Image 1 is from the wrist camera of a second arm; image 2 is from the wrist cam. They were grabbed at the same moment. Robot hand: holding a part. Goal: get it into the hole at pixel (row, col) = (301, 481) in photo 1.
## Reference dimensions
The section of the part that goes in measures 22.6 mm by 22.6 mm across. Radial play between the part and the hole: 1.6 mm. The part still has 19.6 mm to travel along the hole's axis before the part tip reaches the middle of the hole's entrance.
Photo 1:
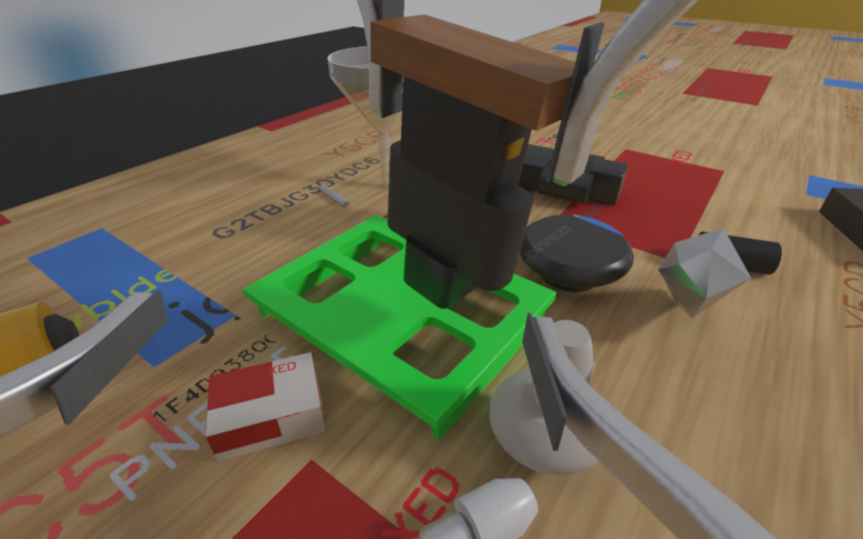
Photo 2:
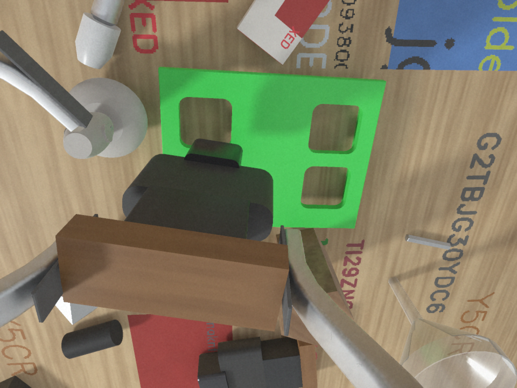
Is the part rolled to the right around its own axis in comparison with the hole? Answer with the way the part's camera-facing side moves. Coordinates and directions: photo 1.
no
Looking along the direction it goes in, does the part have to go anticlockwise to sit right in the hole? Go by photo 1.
Yes
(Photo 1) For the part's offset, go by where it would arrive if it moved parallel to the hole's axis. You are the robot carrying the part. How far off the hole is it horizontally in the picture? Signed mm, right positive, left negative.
-16 mm
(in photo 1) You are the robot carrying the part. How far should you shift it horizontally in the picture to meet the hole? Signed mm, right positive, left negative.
+16 mm
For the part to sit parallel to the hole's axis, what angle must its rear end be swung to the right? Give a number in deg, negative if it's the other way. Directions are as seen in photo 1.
-5.5
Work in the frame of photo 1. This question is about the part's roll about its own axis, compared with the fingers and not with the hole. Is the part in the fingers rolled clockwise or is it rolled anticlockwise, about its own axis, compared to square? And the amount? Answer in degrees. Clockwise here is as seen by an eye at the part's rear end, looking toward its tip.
clockwise, 4.7 degrees
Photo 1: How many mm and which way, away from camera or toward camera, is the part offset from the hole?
14 mm toward the camera.
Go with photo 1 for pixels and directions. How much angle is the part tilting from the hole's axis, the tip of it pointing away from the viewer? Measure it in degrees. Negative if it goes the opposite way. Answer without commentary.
+3.2
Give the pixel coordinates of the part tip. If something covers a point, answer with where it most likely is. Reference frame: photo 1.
[441, 282]
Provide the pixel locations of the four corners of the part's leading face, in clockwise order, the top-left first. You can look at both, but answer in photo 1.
[401, 280], [439, 257], [481, 284], [443, 311]
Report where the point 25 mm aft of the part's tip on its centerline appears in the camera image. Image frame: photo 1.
[449, 228]
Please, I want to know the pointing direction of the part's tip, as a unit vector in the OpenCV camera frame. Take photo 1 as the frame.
[-0.09, 0.76, 0.64]
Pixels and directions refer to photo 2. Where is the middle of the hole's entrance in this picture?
[205, 184]
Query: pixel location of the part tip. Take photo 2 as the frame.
[216, 163]
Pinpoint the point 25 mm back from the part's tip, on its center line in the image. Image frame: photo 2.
[207, 187]
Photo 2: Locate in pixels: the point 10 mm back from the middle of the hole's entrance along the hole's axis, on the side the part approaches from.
[204, 193]
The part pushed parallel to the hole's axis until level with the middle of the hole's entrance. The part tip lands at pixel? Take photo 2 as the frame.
[217, 148]
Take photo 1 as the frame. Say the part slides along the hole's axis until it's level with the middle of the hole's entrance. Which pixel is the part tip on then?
[440, 321]
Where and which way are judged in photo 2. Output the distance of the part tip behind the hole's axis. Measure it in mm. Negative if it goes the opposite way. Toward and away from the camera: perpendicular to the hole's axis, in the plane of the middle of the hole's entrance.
-21
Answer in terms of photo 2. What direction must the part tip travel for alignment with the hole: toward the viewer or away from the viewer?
away
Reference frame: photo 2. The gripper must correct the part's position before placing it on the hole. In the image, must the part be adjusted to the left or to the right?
To the left
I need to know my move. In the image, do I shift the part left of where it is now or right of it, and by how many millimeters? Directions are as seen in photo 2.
Left of it, 4 mm
